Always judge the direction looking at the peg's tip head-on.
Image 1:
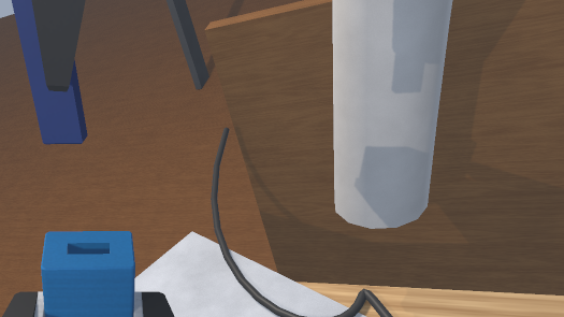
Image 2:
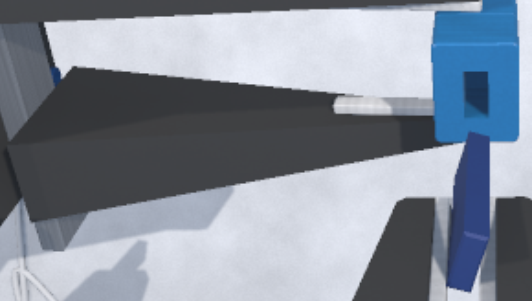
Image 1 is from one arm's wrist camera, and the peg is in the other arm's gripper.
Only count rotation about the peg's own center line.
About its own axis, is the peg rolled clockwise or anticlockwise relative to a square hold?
Anticlockwise

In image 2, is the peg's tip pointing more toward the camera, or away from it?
Away

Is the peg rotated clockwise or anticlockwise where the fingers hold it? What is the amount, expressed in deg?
17 degrees anticlockwise
